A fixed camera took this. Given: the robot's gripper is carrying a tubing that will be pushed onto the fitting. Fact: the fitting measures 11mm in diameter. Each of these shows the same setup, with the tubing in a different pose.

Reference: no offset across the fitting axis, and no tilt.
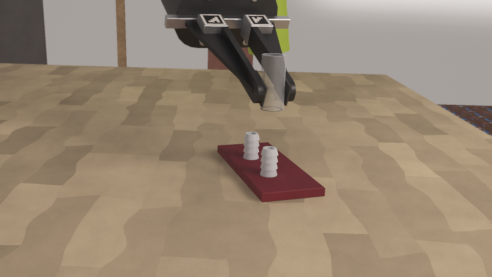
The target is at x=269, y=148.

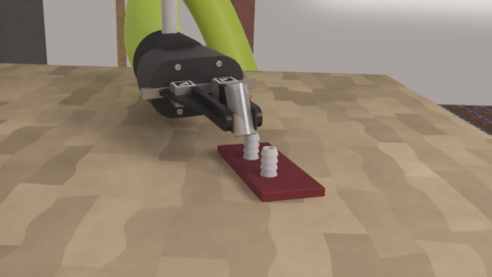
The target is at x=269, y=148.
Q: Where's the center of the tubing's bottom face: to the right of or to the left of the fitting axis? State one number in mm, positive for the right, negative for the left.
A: -17.1

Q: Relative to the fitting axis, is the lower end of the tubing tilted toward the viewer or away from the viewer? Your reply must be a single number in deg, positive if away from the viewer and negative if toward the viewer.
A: -18.7
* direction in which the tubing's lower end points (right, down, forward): [0.16, 0.99, -0.05]
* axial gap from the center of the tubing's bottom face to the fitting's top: 3.8 mm

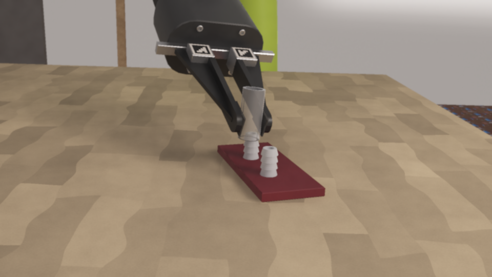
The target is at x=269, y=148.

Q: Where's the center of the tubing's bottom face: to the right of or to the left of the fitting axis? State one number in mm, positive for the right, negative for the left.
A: -14.0

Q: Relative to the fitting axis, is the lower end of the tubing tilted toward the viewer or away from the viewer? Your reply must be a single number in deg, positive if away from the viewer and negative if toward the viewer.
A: -2.2
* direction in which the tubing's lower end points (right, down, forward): [-0.11, 0.96, 0.24]
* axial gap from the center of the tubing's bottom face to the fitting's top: 1.1 mm

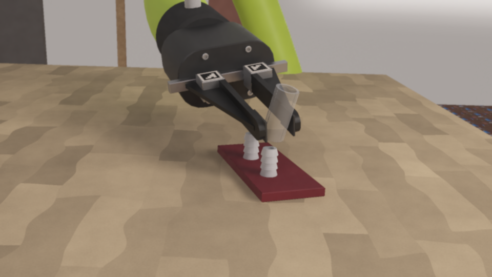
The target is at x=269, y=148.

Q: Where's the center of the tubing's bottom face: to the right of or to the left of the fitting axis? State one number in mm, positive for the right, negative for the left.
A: 1.1

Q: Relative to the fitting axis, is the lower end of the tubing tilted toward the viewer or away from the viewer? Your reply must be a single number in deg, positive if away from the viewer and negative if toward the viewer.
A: 9.4
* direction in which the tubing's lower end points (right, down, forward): [-0.26, 0.87, 0.43]
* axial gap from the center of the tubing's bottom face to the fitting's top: 7.1 mm

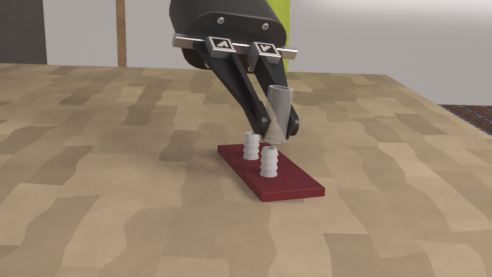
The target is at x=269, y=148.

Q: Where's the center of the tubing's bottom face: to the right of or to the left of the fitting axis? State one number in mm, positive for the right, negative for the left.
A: 1.5

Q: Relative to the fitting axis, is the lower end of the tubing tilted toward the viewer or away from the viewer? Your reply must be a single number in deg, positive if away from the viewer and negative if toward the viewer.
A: -1.9
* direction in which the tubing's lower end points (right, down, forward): [-0.14, 0.96, 0.25]
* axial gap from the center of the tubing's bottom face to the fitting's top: 7.2 mm

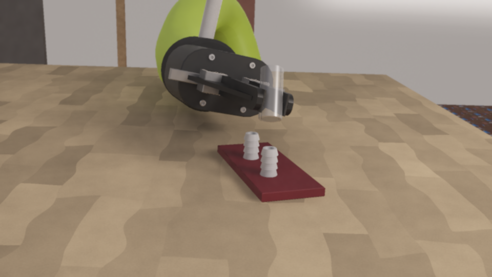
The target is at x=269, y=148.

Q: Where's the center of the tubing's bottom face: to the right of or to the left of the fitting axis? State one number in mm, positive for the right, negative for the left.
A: -0.6

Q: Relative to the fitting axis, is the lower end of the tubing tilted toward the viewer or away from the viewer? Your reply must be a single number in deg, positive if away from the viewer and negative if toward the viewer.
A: -29.4
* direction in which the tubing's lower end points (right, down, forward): [-0.05, 0.97, -0.23]
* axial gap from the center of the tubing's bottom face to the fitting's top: 18.2 mm

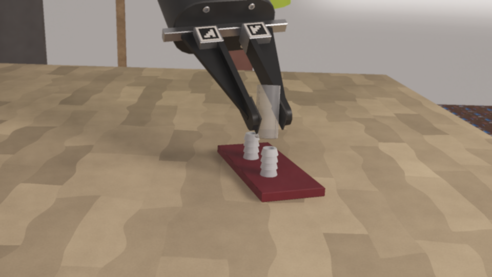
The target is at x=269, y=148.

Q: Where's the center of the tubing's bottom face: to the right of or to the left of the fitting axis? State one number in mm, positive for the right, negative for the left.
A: -2.6

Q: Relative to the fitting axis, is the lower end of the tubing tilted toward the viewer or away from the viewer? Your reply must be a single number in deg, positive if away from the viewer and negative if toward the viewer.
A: -10.7
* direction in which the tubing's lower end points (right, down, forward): [-0.04, 0.99, 0.09]
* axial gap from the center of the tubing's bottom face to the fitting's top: 5.1 mm
